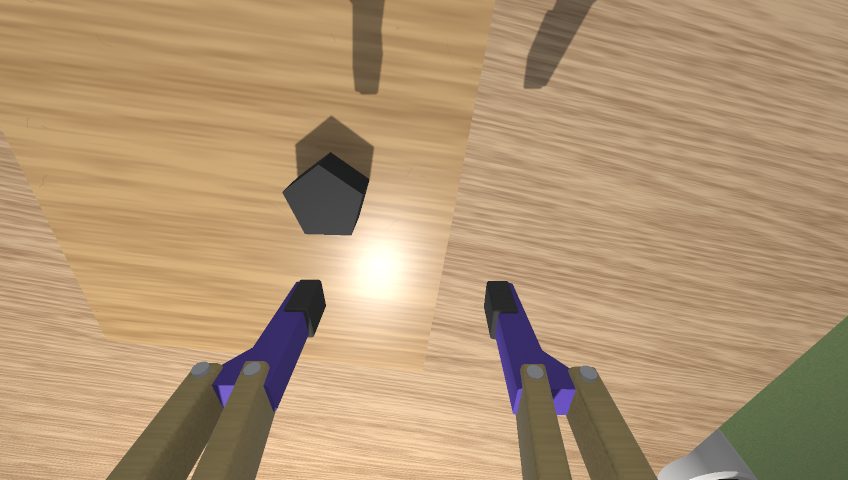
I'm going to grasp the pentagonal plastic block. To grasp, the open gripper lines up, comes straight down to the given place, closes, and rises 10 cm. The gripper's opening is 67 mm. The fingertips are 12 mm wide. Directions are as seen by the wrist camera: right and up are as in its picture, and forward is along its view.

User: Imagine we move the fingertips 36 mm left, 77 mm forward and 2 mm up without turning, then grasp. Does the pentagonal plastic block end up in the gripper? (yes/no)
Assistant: no

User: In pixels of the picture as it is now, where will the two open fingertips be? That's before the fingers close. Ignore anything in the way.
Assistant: (305, 271) and (408, 272)

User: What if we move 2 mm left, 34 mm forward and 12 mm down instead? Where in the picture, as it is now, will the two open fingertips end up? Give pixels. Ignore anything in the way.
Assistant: (339, 306) and (468, 307)

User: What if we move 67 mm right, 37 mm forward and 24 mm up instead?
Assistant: (471, 236) and (599, 236)

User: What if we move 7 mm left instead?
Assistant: (308, 293) and (469, 295)

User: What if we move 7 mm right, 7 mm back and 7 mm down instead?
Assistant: (336, 314) and (506, 315)
